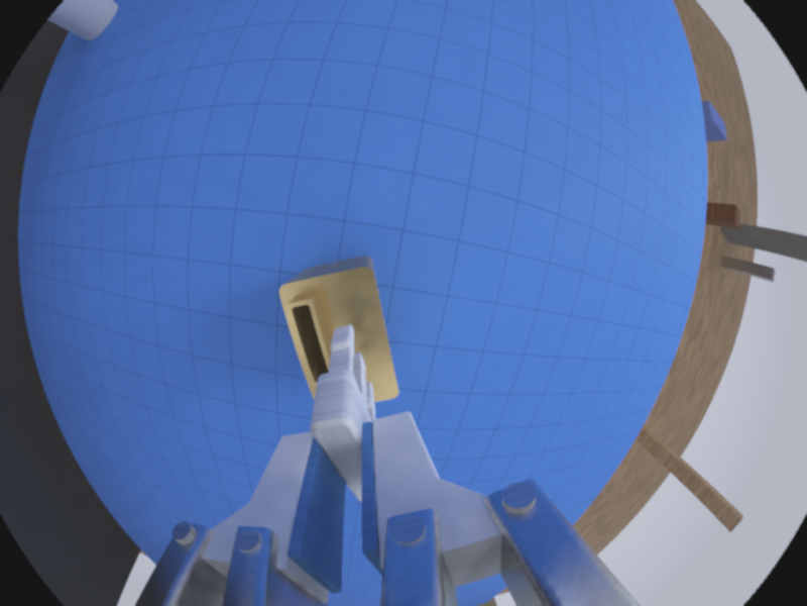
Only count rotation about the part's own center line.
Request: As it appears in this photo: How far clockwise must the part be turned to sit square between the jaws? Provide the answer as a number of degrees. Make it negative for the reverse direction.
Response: 0.0
